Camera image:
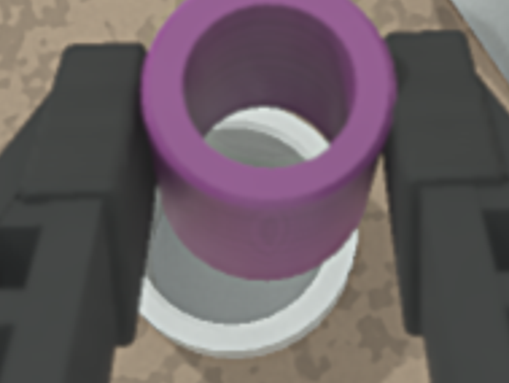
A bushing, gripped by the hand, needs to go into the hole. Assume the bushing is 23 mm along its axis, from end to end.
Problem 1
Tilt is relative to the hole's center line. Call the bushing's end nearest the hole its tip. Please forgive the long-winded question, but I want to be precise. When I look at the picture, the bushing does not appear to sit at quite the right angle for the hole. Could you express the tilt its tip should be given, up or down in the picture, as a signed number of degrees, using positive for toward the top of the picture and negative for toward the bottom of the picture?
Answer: +5°

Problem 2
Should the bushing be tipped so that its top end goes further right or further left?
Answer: left

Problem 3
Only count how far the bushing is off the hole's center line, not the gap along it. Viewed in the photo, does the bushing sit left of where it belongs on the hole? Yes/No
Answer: No

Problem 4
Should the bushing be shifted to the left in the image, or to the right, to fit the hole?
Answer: It should be shifted to the left.

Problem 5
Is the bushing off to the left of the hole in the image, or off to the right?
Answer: It's off to the right.
